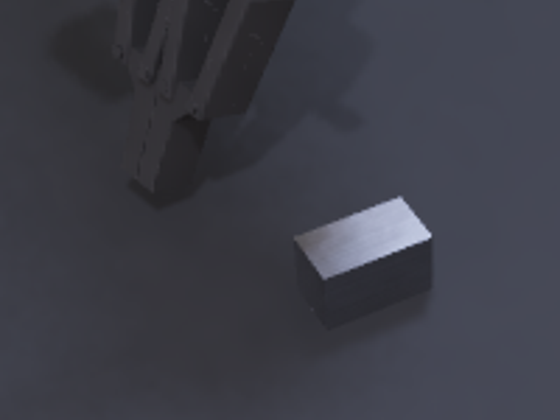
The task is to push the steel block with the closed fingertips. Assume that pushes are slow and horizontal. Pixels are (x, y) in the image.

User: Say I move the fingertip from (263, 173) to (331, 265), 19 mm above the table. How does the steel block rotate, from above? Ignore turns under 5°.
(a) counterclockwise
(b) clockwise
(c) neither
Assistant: a
